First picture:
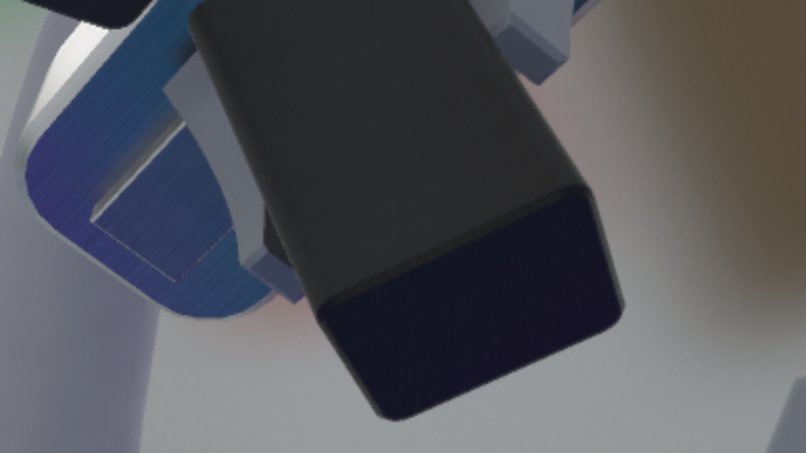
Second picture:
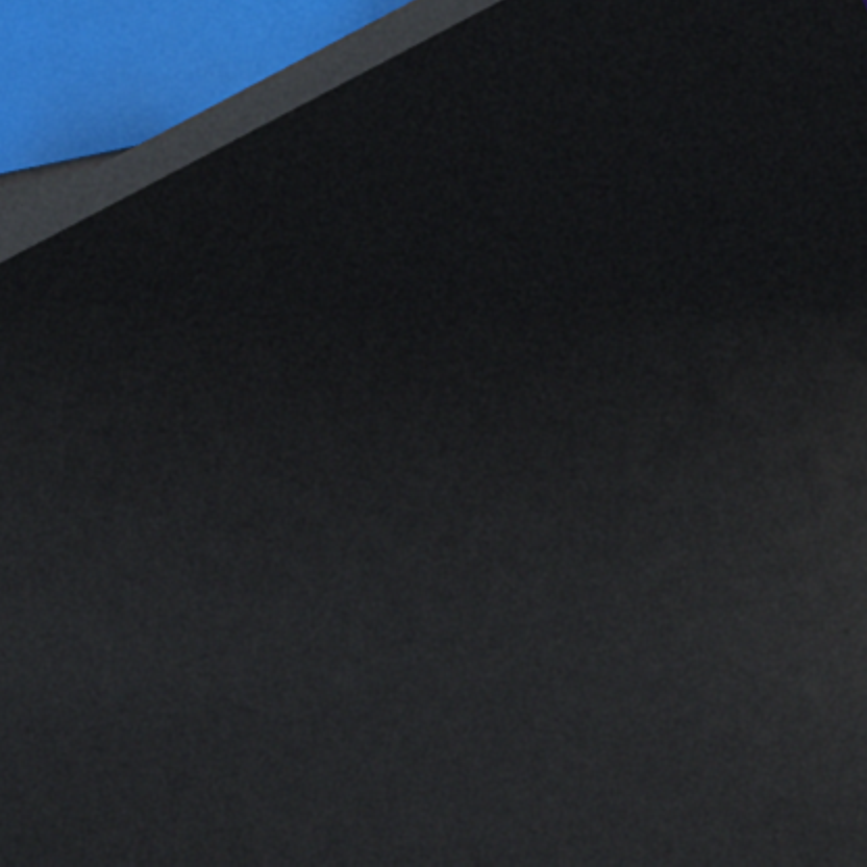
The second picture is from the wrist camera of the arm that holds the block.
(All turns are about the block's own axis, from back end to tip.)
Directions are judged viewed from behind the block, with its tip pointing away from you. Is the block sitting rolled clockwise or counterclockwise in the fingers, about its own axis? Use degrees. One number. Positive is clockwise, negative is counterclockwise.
-27.3

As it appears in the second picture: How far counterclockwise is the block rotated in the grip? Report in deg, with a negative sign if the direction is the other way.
27.3
